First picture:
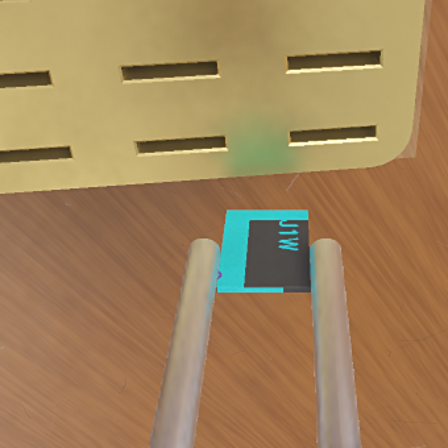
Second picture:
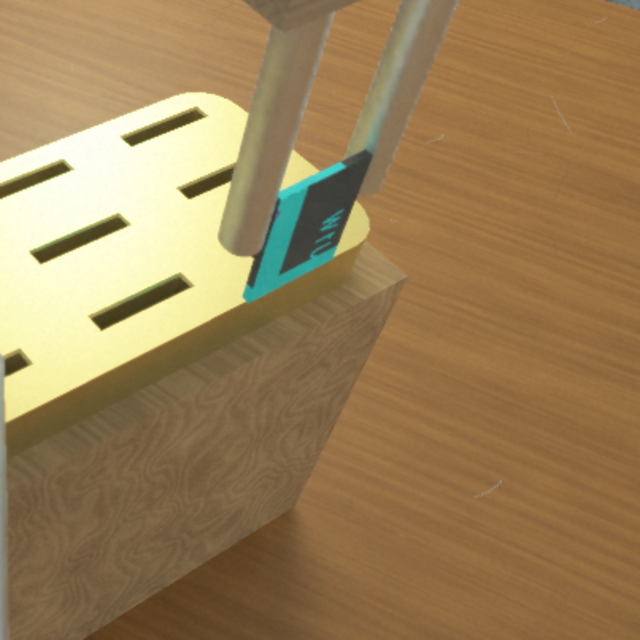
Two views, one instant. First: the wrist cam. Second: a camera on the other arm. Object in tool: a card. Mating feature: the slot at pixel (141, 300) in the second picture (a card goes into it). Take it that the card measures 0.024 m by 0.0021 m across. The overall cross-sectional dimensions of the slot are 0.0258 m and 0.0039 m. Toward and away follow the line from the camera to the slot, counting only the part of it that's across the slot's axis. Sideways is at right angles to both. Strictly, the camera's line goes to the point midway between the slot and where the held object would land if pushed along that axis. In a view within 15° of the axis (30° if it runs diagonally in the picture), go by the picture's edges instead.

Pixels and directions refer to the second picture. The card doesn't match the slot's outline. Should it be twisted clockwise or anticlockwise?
anticlockwise
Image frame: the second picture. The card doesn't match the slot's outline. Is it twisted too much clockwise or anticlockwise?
clockwise
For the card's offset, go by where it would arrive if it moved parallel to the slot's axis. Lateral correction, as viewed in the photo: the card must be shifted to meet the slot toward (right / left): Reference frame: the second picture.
Left
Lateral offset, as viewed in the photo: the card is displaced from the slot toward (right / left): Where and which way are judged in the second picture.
Right
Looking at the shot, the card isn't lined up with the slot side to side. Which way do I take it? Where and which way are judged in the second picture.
Left
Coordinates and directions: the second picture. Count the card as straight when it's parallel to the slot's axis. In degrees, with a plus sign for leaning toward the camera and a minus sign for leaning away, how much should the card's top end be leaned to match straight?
-5°
